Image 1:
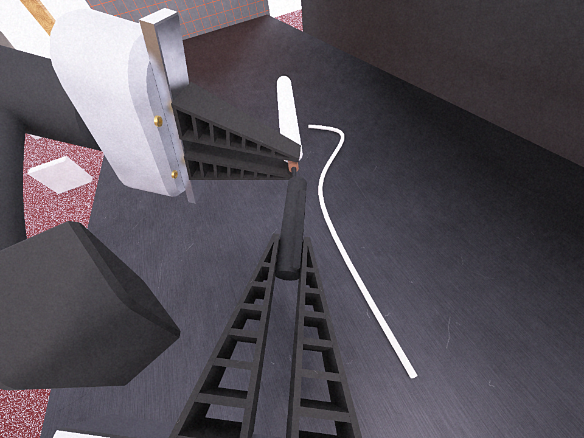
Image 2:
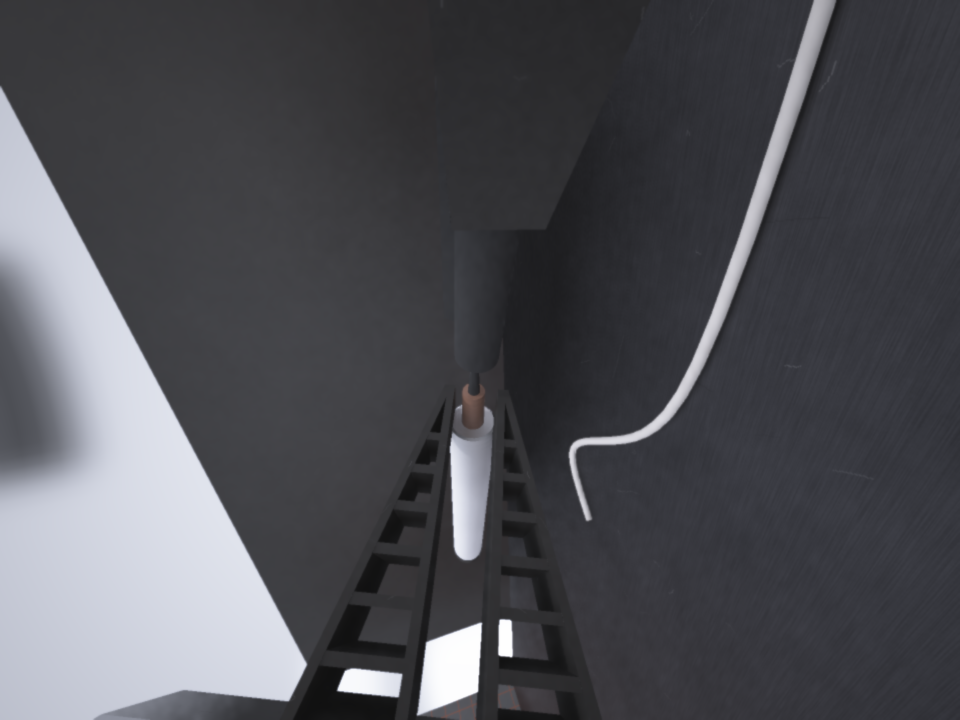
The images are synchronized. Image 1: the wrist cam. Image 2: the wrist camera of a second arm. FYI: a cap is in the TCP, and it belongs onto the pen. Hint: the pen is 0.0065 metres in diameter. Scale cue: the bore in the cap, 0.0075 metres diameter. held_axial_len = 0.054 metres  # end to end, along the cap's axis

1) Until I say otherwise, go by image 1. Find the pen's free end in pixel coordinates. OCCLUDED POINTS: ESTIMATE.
(294, 178)

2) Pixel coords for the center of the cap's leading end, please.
(297, 183)

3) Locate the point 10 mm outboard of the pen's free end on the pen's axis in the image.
(296, 191)

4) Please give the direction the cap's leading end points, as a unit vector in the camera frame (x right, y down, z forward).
[0.10, -0.81, 0.58]

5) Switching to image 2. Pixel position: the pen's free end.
(474, 368)

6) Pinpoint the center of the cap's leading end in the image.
(476, 355)

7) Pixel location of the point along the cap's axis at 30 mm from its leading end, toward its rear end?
(485, 248)

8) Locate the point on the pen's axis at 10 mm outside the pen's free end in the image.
(475, 336)

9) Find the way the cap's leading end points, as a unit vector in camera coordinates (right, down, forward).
[-0.04, 0.59, 0.80]

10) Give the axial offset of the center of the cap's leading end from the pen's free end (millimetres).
3.0 mm

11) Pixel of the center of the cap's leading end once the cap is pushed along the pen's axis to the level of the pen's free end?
(476, 364)

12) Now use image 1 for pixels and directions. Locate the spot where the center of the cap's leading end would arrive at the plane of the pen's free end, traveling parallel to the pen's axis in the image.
(297, 179)

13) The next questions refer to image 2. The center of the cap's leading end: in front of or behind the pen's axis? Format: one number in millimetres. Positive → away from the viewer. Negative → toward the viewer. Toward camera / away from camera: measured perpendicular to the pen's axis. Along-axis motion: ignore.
1.4

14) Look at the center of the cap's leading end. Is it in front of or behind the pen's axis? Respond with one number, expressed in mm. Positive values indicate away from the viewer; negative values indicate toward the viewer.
1.4

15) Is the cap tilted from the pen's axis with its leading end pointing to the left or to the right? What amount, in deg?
left, 1°

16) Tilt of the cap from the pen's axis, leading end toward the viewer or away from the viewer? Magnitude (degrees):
away, 9°
